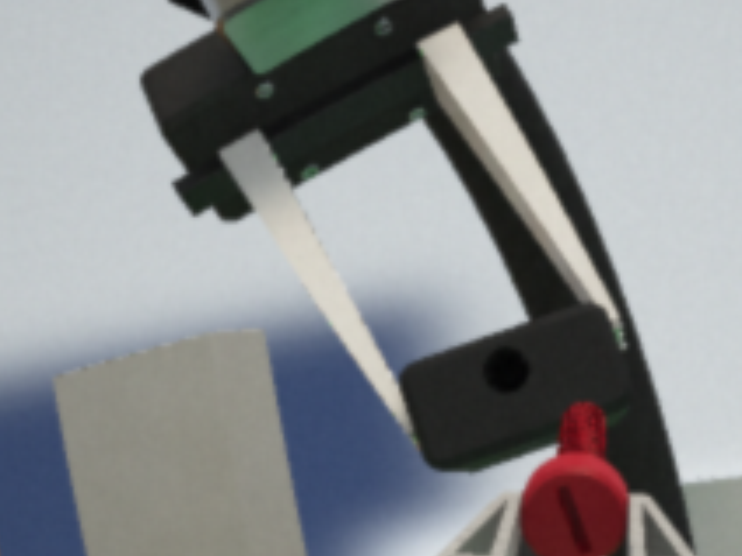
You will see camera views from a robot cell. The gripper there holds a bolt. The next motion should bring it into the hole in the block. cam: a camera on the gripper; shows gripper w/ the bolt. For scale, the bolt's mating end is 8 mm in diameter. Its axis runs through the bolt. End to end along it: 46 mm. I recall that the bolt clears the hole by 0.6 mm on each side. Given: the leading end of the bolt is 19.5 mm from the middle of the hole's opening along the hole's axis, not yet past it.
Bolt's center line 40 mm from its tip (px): [575, 505]
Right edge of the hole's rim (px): [529, 370]

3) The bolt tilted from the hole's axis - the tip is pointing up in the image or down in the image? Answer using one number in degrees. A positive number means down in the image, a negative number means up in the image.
-19.8
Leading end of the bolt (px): [583, 423]

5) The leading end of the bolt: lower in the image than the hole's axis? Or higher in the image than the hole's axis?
Lower

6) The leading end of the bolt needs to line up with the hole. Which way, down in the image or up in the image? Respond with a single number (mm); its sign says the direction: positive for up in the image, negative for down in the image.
11.4

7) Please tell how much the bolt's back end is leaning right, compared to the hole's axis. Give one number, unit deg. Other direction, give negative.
-1.9

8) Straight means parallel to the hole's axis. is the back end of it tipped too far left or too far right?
left
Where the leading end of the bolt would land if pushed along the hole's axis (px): [583, 428]
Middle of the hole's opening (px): [506, 370]
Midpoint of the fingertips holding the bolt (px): [575, 510]
